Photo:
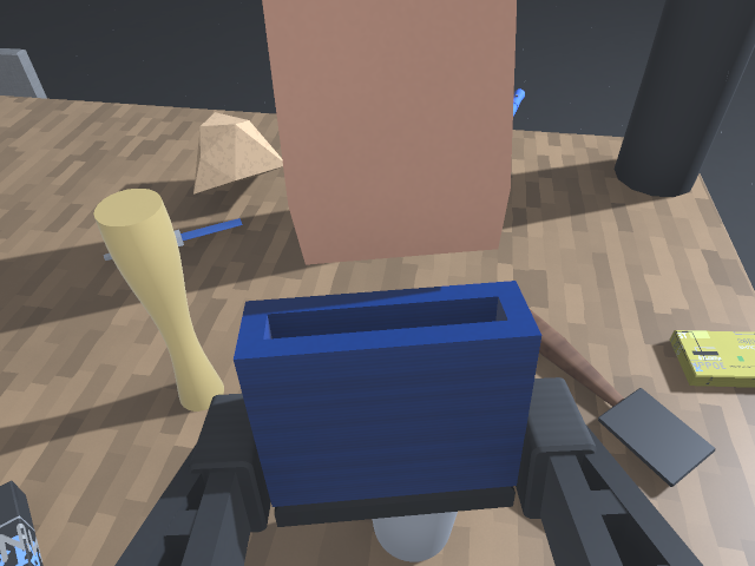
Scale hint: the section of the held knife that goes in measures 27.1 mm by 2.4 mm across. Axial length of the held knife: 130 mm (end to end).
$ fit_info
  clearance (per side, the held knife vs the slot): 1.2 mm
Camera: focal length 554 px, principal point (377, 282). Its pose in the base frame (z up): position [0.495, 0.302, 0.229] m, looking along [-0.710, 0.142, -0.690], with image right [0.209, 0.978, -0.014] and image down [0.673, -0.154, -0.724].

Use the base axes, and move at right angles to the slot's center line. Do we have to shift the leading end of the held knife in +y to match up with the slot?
no
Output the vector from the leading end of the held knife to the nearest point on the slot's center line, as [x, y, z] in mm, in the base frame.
[6.0, -3.8, 0.9]
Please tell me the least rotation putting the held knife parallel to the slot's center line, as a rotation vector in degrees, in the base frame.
[2, 12, 0]
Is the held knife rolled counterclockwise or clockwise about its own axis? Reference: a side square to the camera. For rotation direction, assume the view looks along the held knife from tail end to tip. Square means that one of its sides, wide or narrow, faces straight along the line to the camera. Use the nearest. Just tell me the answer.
counterclockwise
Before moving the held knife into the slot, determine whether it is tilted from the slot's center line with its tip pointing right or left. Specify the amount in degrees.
right, 1°
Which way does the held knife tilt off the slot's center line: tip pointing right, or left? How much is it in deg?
right, 1°
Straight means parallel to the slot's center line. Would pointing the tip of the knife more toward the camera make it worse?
Yes
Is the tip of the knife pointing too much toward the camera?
Yes
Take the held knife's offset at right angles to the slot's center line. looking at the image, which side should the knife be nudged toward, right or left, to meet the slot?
left
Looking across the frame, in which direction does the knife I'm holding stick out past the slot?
To the right.
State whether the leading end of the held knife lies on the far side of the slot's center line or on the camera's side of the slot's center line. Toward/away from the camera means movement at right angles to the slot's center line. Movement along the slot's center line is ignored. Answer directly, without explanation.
far side
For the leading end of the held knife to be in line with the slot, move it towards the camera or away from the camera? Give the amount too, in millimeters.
towards, 7 mm
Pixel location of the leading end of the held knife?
(402, 255)
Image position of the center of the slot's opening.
(385, 317)
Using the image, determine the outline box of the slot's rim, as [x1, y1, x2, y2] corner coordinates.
[263, 296, 508, 339]
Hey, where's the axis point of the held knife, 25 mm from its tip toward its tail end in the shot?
(392, 44)
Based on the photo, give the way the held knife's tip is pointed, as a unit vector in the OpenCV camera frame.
[0.06, 0.92, 0.39]
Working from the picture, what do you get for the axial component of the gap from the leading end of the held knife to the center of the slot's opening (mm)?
5 mm
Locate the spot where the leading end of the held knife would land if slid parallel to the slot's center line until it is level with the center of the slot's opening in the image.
(402, 285)
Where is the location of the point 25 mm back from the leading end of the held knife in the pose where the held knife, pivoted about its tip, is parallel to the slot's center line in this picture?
(397, 50)
